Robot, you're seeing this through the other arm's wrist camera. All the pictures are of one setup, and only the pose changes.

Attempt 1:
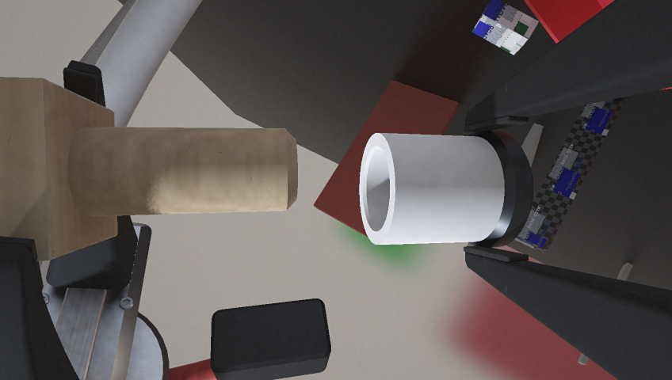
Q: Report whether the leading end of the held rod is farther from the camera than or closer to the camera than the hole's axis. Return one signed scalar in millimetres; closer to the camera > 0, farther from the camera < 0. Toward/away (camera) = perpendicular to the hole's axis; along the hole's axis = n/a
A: 9.6
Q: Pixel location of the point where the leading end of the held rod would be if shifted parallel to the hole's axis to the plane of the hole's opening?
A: (389,170)

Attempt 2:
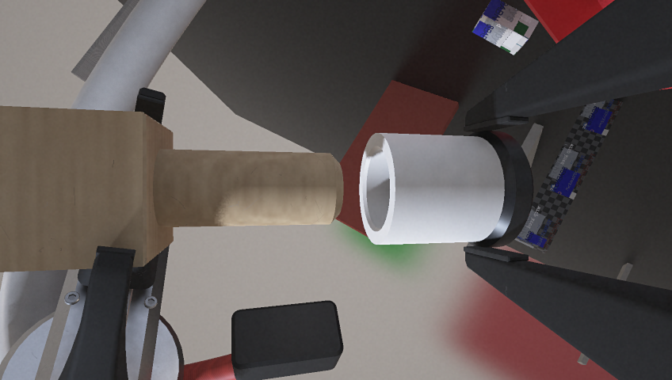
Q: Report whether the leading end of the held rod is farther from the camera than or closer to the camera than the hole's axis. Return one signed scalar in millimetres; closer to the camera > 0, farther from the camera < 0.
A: 0.0
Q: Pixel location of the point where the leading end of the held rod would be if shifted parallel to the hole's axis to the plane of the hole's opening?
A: (374,188)

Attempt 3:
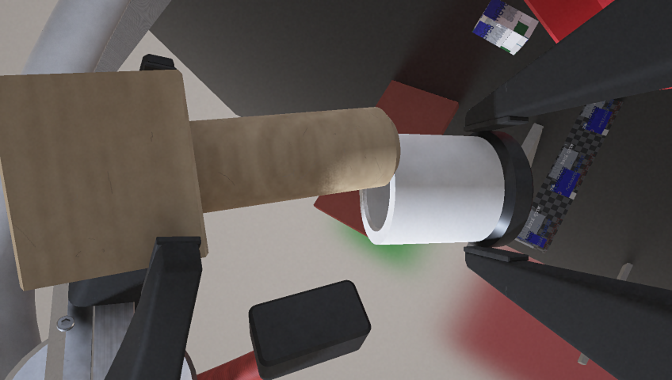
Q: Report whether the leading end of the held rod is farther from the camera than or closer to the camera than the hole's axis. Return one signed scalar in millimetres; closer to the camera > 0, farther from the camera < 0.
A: 10.3
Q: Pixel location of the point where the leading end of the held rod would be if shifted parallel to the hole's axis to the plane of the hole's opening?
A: (391,146)

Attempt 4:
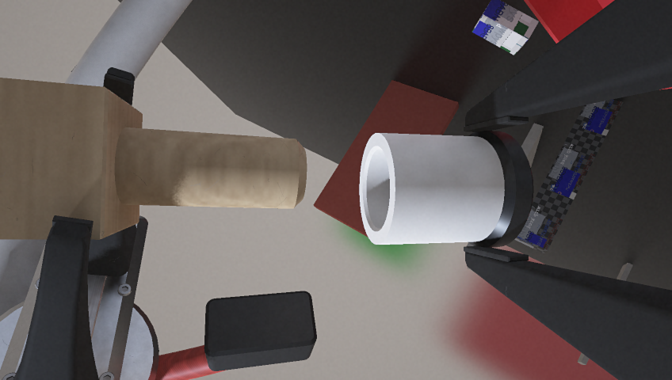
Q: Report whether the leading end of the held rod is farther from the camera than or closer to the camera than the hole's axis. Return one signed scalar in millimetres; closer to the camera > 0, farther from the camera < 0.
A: -3.6
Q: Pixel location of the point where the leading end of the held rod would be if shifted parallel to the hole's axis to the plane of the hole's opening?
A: (370,175)
